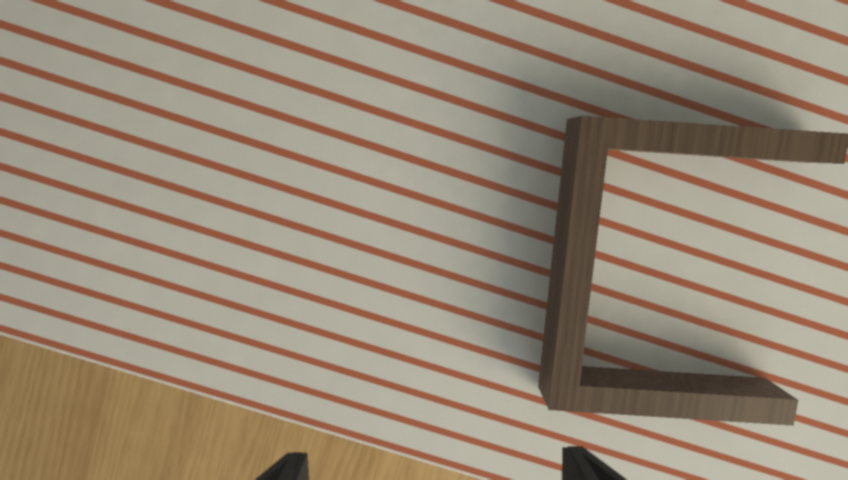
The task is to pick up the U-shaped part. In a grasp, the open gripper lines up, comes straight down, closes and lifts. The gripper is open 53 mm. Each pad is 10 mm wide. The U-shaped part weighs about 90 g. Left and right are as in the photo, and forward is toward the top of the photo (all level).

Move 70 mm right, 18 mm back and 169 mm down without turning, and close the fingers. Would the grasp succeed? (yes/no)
yes

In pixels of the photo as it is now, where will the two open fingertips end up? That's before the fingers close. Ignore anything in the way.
(513, 312) and (614, 310)

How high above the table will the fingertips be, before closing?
16 mm
